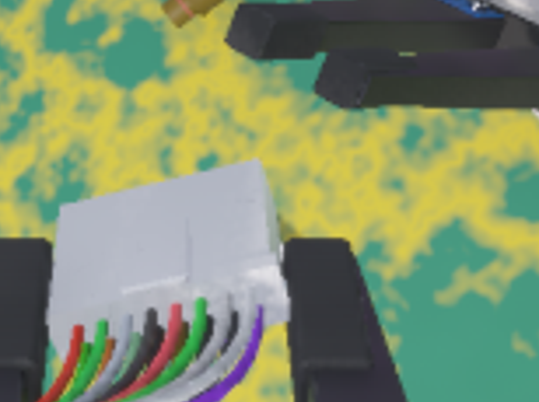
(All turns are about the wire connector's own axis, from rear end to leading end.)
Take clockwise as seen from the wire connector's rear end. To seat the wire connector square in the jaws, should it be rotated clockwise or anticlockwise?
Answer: Clockwise

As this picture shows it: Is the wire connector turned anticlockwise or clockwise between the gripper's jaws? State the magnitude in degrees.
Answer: Anticlockwise, 17°
